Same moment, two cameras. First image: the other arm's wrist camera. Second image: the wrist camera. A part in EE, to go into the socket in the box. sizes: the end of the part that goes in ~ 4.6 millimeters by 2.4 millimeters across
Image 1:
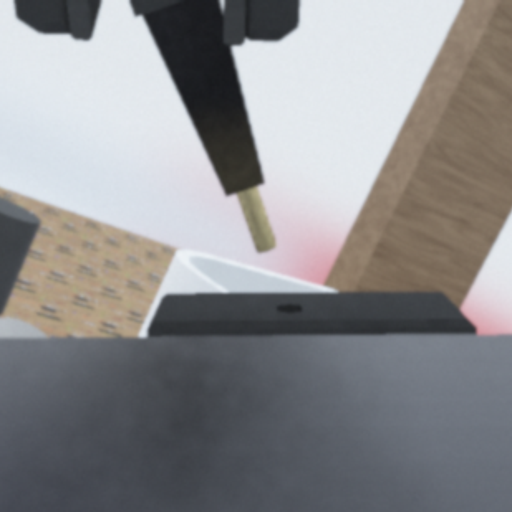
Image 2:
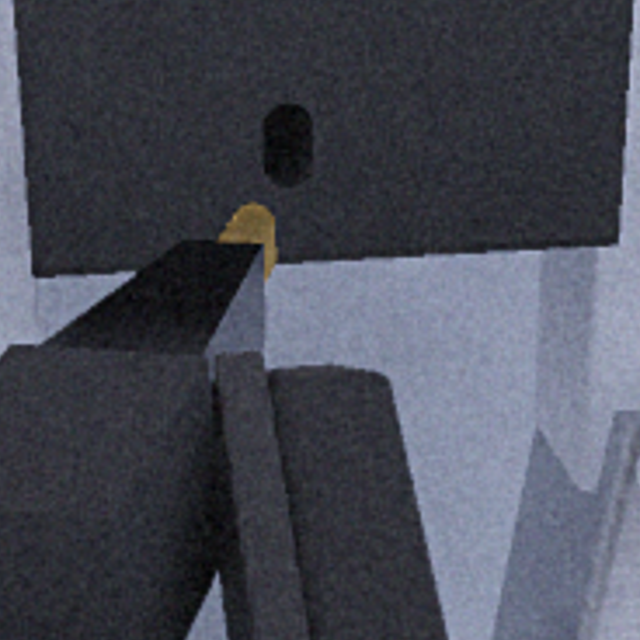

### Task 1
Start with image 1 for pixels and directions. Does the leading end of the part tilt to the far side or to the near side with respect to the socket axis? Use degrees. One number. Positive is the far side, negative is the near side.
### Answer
7
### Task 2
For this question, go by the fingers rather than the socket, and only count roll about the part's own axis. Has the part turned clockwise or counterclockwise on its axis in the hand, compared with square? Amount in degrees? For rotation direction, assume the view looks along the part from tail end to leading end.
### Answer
Counterclockwise, 1 deg
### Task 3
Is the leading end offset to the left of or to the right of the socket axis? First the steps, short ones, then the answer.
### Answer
Leading end at (266, 247), socket at (289, 308)
Gap along the axis ≈ 7.8 mm
Pushed straight in, it lands at (267, 314)
Its miss has a component of 22.8 px left
Scale that way ≈ 8.59 px/mm
Offset = 22.8 / 8.59 = 2.7 mm
Answer: Left
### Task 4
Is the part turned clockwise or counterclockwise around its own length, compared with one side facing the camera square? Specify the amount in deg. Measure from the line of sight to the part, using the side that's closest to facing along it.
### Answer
Clockwise, 3 deg
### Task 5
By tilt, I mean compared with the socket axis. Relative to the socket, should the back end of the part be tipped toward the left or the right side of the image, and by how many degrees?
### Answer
Toward the right side, 18 degrees
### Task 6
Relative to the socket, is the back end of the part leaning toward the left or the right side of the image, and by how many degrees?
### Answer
Toward the left side, 18 degrees
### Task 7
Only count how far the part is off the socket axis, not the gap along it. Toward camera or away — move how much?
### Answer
3.8 mm away from the camera.
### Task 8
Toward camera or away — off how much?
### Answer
3.8 mm toward the camera.
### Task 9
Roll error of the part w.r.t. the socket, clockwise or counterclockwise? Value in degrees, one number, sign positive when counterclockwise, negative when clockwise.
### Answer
0
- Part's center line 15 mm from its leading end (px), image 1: (221, 117)
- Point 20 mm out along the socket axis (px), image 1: (289, 134)
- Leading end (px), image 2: (255, 240)
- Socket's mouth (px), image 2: (288, 146)
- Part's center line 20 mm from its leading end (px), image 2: (160, 389)
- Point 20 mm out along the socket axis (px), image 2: (330, 226)
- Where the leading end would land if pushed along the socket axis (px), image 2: (244, 208)
